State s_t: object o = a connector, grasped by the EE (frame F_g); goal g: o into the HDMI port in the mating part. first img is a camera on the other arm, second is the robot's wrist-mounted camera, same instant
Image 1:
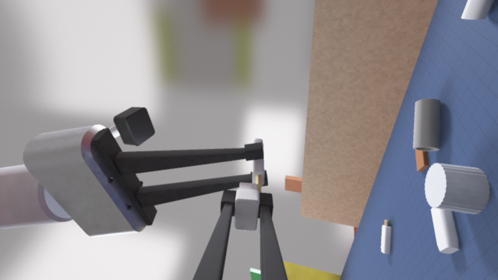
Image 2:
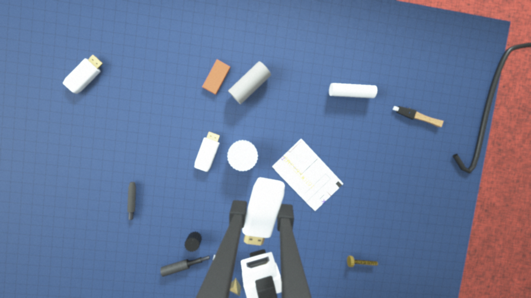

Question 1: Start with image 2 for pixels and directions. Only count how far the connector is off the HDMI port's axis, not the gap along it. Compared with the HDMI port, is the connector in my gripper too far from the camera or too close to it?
It's too far from the camera.
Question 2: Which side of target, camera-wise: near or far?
Far.
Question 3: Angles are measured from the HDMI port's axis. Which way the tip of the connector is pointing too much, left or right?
It points too much to the left.
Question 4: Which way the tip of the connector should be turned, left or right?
It should be turned to the right.
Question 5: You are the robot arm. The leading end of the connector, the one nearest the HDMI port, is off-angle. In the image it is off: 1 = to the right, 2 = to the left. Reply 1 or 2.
2
